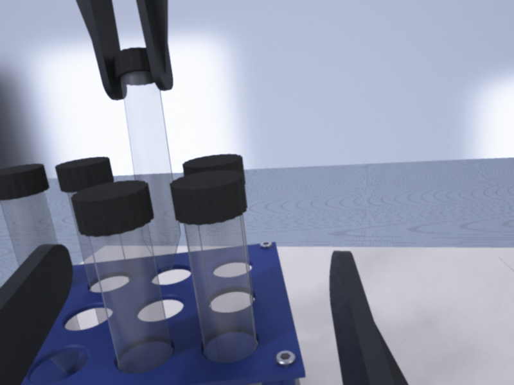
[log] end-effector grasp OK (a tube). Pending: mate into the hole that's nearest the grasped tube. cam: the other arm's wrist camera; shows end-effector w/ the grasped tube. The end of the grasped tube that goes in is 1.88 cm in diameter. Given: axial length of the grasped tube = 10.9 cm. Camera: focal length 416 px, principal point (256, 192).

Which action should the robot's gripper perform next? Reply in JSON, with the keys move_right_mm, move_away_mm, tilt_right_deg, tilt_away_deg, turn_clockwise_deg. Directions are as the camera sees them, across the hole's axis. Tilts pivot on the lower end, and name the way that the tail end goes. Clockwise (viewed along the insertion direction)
{"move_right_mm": 1.7, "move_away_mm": -0.9, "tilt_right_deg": -2, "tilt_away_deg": -19, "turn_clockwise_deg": 0}

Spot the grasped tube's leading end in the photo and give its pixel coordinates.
(166, 270)

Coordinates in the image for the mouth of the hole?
(171, 274)

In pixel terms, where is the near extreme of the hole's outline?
(172, 282)

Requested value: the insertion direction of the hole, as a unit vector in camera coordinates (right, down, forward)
[0.10, 0.96, 0.27]

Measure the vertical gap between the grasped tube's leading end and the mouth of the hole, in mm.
2 mm

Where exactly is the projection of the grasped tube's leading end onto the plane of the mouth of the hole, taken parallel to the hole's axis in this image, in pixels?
(167, 274)
